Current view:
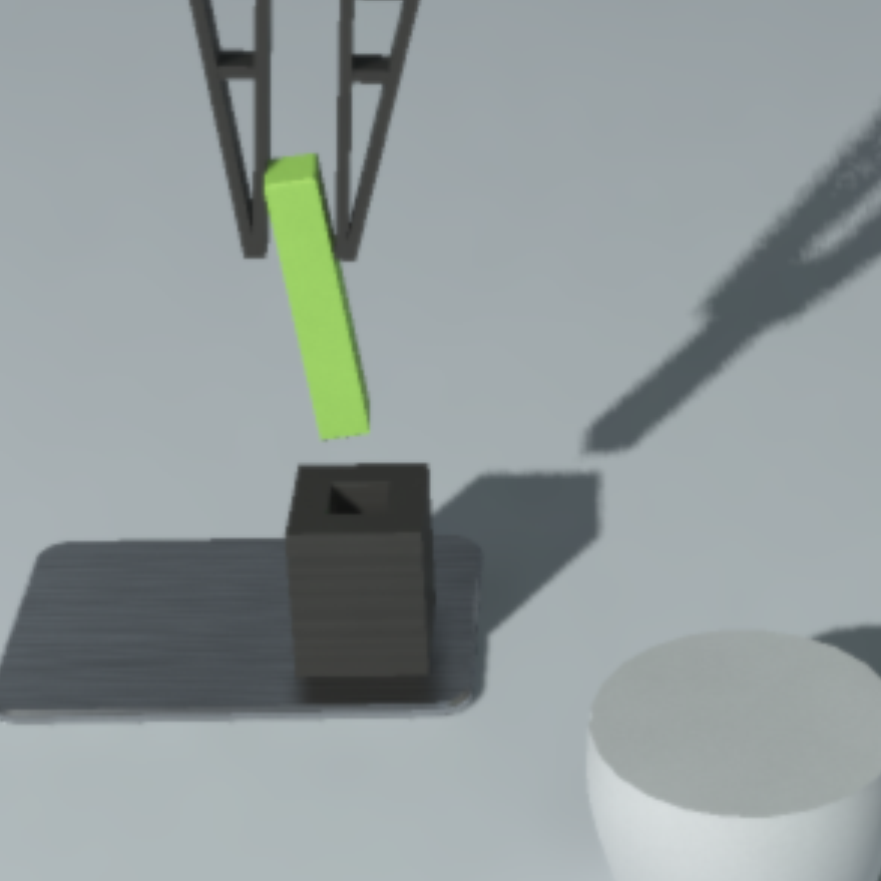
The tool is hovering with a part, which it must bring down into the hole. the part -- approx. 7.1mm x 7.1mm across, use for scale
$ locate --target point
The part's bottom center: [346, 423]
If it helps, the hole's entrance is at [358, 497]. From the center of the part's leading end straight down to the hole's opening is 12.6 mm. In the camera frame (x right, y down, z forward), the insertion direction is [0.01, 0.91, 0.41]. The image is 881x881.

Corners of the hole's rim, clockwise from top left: [333, 483], [388, 483], [384, 512], [328, 513]
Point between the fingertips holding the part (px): [301, 250]
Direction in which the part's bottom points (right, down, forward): [0.11, 0.83, 0.55]
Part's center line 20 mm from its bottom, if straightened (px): [338, 300]
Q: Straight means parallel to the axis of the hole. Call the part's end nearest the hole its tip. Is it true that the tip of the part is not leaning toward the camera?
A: Yes
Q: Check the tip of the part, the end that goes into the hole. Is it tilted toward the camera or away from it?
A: Away from it
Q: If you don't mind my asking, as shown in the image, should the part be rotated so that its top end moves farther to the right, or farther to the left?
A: Its top end should move 7° farther to the right.
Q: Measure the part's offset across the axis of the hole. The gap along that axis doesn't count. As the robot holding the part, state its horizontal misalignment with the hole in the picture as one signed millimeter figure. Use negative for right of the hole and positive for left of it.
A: +1.1 mm
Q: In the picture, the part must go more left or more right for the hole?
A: More right
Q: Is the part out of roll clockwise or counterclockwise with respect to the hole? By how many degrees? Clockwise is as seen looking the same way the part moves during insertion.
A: Can't tell exactly from this view: probably between 17° clockwise and 11° counterclockwise. I'd look again from closer, or from another side.
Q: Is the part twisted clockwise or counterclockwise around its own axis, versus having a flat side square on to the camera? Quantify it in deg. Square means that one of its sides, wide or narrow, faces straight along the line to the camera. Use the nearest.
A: Can't tell exactly from this view: probably between 28° clockwise and 1° counterclockwise. I'd look again from closer, or from another side.
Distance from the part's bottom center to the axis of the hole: 1.1 mm
